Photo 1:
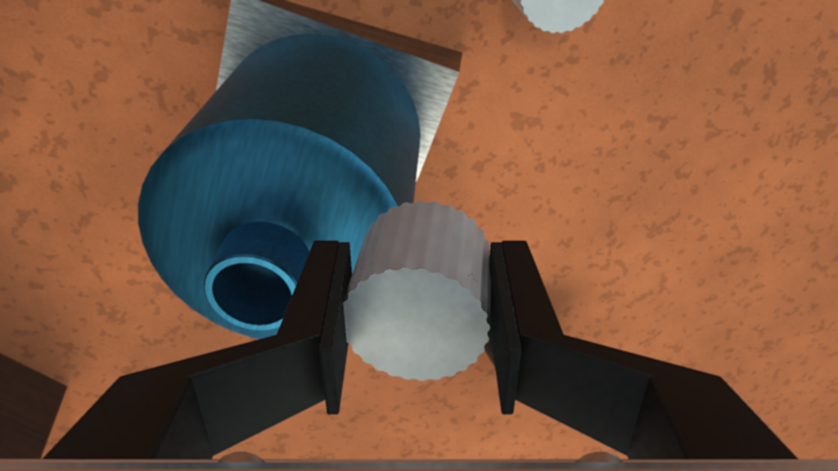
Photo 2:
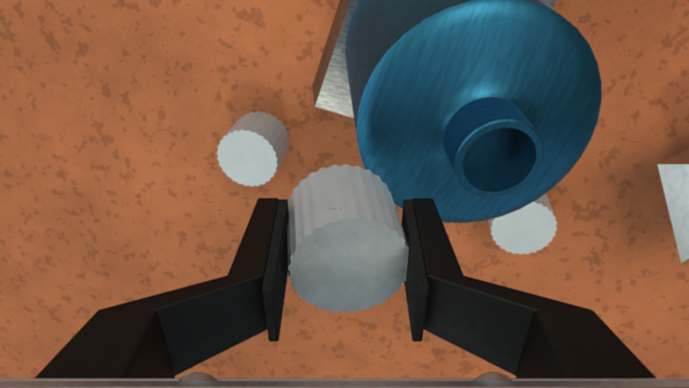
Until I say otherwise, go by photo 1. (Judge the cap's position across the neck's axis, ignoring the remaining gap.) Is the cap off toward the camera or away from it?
toward

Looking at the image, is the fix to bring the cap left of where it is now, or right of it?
The fix is to bring it left.

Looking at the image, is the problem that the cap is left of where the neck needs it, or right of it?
It's right of it.

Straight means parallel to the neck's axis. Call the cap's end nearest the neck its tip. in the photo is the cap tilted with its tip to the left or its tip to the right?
right

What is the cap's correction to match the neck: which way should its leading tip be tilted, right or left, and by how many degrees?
Left, 3 degrees

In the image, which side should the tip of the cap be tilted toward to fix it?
Left
